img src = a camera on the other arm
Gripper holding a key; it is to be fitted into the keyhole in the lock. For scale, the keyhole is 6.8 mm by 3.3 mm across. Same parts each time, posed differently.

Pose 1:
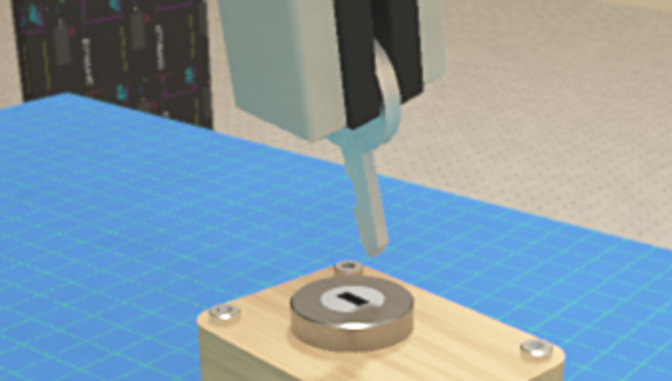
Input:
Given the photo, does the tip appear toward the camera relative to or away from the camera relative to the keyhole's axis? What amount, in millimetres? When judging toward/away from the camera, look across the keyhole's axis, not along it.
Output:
2.6 mm away
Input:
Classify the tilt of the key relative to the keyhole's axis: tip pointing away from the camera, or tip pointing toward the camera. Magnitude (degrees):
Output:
8.4 degrees away
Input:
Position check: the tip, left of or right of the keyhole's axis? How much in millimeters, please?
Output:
4.3 mm right

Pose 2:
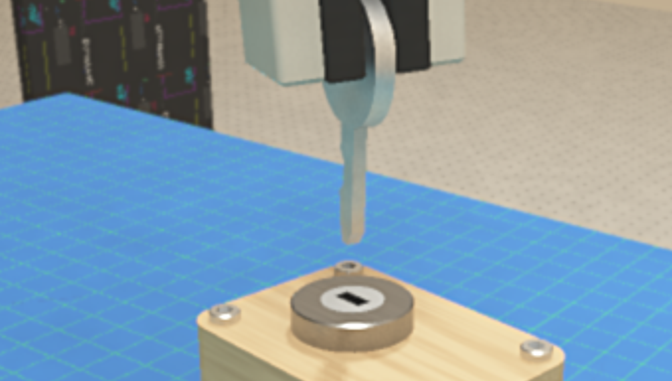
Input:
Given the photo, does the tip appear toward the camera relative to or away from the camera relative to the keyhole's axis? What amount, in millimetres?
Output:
1.7 mm toward
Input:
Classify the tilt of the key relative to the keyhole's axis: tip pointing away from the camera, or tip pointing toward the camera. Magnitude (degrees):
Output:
0.8 degrees away
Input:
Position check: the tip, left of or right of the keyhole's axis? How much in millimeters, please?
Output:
0.3 mm left

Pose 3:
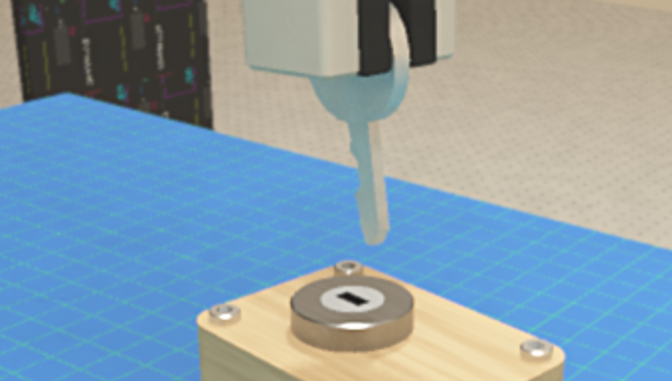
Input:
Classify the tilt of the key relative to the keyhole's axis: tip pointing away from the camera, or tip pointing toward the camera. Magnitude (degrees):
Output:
8.6 degrees toward
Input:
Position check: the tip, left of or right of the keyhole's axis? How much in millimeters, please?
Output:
4.3 mm right

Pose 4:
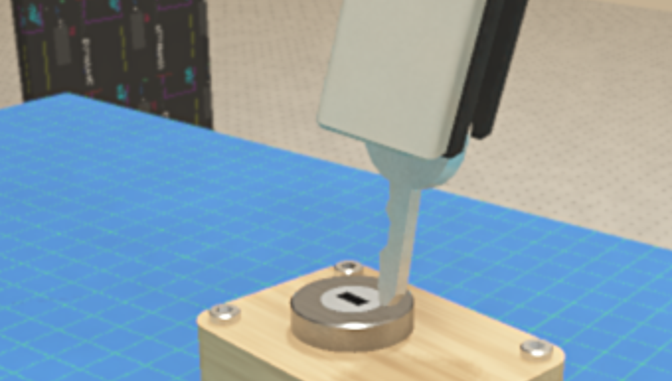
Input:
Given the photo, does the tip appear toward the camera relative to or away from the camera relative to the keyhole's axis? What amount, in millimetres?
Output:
7.9 mm toward
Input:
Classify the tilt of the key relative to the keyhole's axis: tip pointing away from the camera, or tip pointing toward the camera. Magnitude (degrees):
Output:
4.5 degrees toward
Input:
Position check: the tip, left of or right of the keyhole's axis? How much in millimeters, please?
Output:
6.6 mm right

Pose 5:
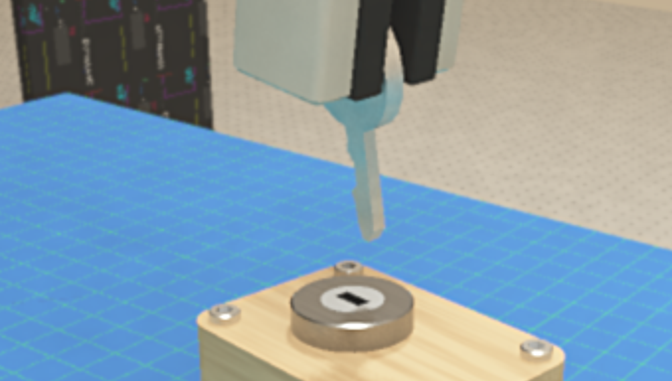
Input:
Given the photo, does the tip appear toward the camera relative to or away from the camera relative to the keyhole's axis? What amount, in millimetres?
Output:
3.1 mm away
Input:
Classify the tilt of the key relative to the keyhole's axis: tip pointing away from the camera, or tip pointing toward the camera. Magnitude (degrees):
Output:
5.3 degrees away
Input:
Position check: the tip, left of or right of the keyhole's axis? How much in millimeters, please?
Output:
3.6 mm right

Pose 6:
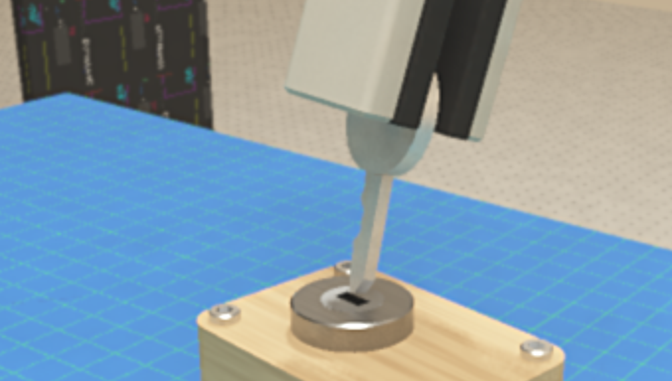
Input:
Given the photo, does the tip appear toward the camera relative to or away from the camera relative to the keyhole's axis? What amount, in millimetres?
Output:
0.9 mm away
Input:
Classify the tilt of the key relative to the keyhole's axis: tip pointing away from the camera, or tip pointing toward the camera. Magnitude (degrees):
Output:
17.1 degrees toward
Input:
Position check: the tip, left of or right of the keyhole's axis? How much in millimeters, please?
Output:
1.0 mm right

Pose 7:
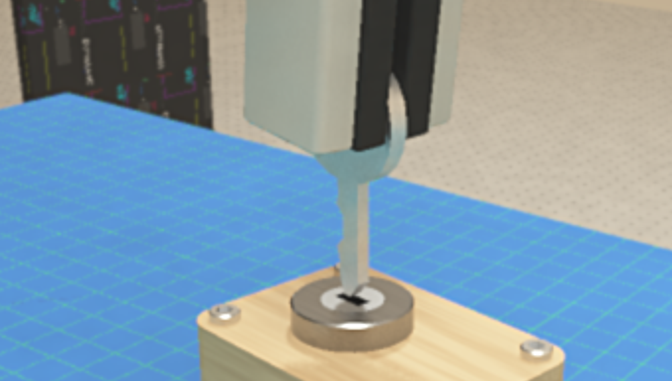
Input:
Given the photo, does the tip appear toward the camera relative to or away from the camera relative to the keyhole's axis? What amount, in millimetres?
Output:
0.0 mm
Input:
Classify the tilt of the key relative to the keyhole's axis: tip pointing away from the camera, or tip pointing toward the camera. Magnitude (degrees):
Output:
0.0 degrees
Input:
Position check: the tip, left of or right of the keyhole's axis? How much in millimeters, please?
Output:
0.0 mm

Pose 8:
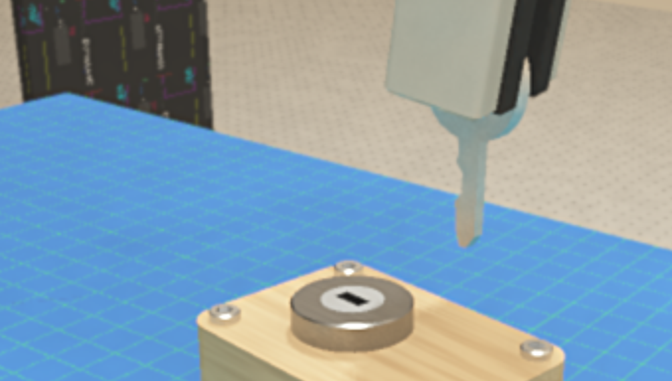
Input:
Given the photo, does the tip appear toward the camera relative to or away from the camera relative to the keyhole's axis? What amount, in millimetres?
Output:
22.2 mm away
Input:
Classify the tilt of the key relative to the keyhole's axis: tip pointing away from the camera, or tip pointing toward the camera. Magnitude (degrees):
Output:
3.0 degrees toward
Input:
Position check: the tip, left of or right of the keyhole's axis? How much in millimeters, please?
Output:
22.6 mm right
